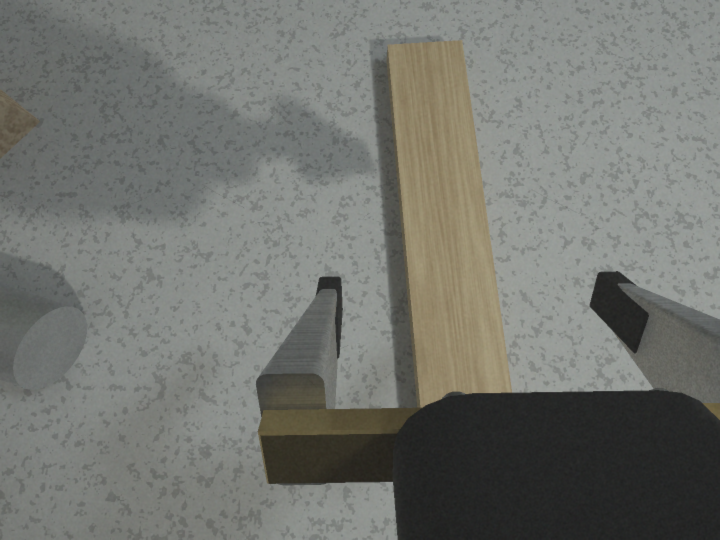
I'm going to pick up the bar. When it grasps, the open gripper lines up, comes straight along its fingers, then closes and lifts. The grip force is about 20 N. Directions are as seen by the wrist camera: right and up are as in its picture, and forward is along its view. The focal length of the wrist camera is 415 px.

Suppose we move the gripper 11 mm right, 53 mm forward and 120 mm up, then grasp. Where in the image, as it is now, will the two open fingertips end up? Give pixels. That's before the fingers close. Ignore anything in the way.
(372, 14) and (549, 10)

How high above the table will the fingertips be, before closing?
68 mm

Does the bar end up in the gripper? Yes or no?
No
